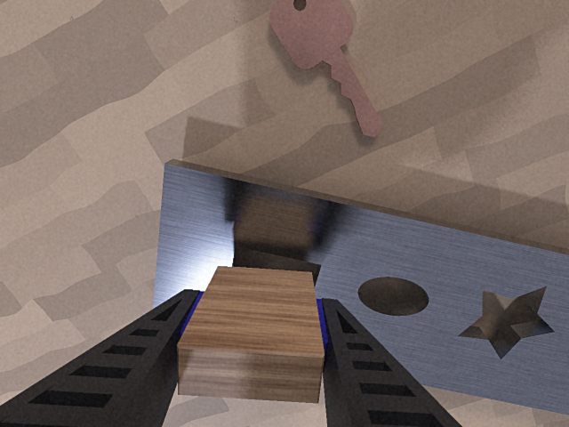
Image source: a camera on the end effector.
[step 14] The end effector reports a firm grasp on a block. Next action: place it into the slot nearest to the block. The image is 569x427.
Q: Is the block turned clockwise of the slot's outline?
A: No.

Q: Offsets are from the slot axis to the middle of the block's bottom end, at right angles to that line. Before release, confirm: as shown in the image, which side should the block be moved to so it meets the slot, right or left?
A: Right

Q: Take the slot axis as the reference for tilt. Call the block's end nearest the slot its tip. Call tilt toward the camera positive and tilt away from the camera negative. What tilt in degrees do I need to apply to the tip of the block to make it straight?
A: +7°
